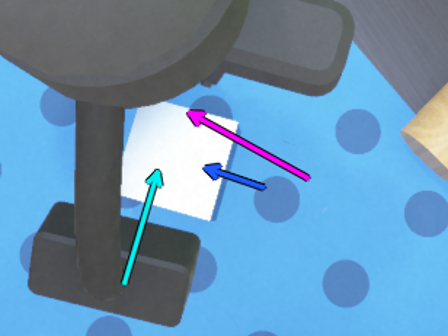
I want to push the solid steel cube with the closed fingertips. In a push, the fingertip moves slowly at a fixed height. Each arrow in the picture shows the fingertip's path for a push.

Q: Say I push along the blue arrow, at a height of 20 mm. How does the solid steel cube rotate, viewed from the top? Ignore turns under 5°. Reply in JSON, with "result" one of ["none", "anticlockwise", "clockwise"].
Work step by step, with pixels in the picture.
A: The push goes from (263, 187) to (206, 168).
In the picture, it goes mostly left.
The center of mass is at (180, 160).
The push's line passes through the center of mass.
Pushing left, through the center of mass, slides it with almost no turn.
Answer: {"result": "none"}
